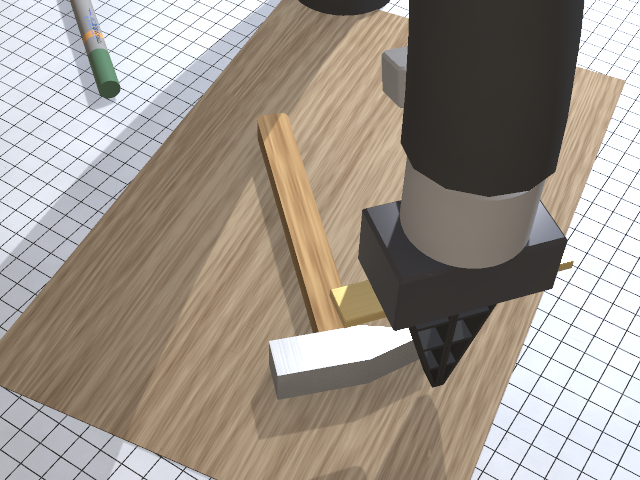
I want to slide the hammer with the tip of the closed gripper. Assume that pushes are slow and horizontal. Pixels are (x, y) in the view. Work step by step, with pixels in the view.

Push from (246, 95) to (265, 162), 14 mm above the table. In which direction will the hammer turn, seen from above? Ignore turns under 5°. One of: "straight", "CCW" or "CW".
Center of mass: (333, 340)
Looking along the push, its line passes 10 mm right of the center of mass.
The fingertip meets that side 45° from head-on, so it slides along it, and the force ends up near the center of mass.
Answer: straight
